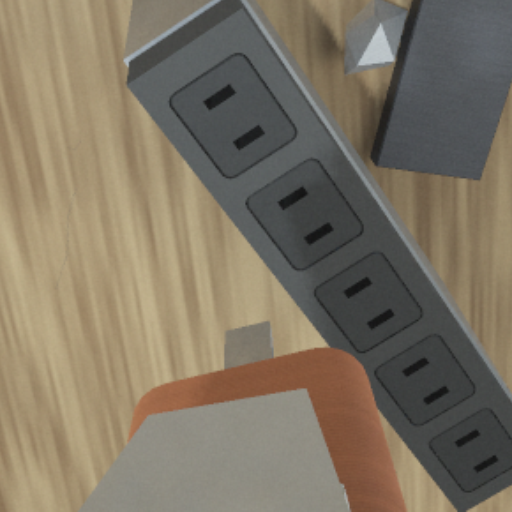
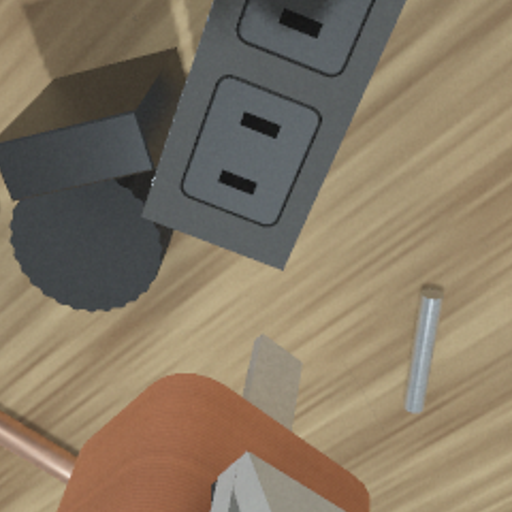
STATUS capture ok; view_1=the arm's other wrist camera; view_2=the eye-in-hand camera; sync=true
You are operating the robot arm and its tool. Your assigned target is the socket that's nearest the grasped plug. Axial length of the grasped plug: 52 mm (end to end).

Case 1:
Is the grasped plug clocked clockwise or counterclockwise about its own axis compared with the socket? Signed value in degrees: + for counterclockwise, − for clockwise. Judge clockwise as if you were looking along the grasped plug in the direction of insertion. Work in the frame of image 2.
-19.7

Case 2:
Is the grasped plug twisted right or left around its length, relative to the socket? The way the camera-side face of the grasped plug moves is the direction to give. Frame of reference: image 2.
Right

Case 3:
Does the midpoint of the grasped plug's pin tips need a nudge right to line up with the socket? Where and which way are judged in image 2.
No

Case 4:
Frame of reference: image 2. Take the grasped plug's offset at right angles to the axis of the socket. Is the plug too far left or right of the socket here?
right

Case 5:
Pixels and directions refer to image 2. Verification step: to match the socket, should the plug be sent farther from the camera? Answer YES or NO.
YES

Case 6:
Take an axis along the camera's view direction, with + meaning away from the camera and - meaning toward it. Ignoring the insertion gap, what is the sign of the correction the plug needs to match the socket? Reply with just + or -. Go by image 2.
+

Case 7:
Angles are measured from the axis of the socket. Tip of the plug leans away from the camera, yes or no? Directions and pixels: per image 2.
No

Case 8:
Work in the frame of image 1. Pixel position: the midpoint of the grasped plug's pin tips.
(259, 368)

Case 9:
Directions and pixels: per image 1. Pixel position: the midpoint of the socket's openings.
(234, 117)

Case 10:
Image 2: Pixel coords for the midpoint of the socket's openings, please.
(248, 154)

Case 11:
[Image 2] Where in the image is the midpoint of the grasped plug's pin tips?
(245, 375)

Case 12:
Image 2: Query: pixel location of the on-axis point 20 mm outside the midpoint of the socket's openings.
(237, 193)

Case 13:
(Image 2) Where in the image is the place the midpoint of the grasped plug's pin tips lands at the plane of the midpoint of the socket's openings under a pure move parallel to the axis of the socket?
(286, 151)

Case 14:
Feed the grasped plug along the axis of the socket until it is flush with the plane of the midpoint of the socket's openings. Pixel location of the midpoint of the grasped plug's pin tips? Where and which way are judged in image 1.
(218, 143)
